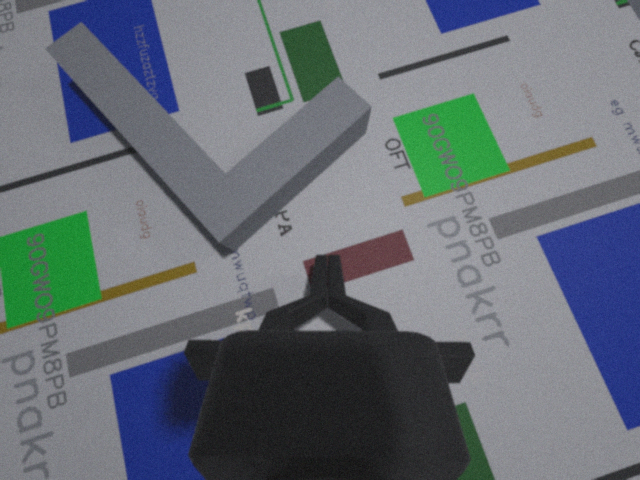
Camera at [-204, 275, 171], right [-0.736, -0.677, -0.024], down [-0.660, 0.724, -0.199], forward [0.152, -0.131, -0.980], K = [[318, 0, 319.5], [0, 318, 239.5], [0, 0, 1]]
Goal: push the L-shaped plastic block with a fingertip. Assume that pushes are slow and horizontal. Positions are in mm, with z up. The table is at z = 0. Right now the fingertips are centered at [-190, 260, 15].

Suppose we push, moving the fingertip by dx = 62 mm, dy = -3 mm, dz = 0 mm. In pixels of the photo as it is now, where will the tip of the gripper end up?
[244, 179]

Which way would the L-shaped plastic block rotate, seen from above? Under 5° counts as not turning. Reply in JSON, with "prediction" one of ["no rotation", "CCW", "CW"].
{"prediction": "no rotation"}
